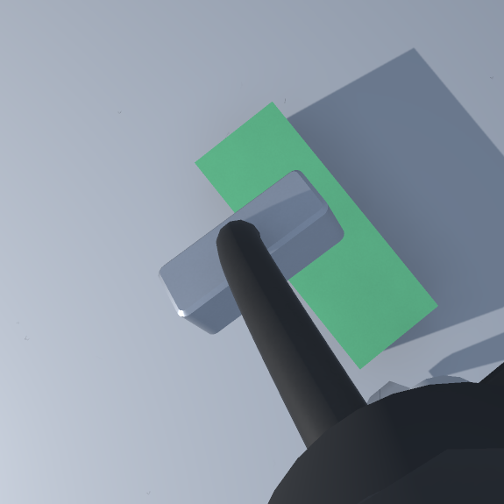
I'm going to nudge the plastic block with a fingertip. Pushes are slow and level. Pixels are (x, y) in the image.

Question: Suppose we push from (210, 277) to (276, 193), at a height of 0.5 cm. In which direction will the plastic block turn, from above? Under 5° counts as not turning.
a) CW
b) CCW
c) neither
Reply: a
